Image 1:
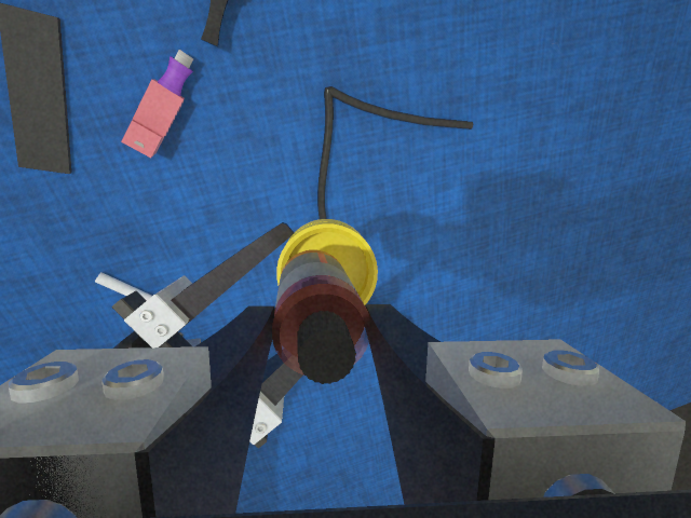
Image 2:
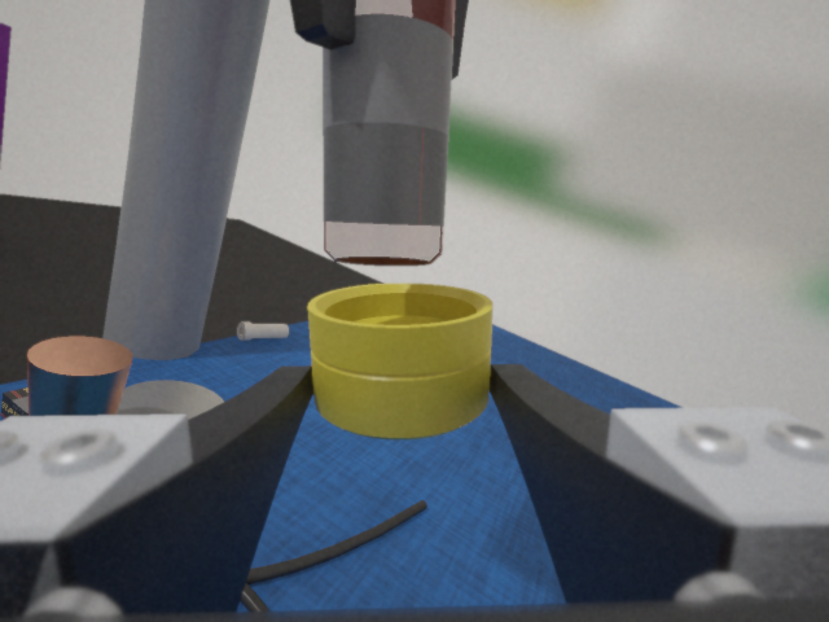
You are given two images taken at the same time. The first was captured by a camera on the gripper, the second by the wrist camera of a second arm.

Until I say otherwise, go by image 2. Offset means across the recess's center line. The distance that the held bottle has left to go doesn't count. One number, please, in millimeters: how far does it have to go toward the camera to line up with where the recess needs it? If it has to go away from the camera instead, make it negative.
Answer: -4.6 mm
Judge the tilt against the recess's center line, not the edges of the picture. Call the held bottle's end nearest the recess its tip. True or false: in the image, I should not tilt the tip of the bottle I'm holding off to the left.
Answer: True
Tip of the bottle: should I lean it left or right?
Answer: Right.
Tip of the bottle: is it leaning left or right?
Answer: Left.
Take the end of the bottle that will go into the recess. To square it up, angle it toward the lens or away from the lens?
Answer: Away from the lens
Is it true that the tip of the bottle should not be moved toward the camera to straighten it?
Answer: Yes
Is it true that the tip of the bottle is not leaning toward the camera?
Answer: No
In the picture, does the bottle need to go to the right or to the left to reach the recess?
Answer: It needs to go to the right.
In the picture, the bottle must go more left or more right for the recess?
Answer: More right
